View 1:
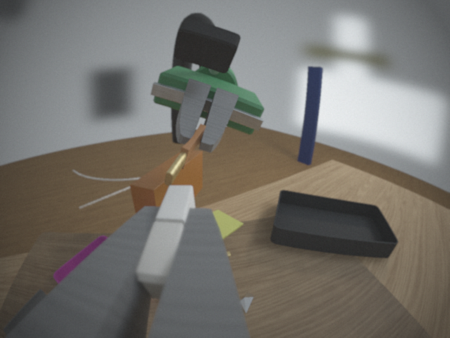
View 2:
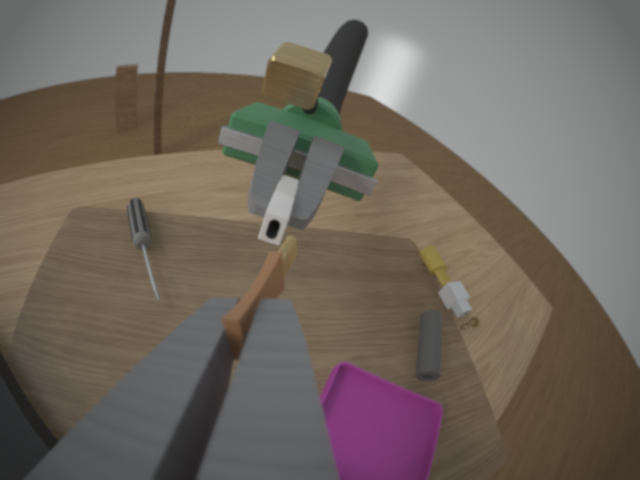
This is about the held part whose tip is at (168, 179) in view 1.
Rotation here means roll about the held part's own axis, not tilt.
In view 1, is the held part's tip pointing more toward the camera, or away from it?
toward
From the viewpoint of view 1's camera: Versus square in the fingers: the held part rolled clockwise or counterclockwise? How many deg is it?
0°
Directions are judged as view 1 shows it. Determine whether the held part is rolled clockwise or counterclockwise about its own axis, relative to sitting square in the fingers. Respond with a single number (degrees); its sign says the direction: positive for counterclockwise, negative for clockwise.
0
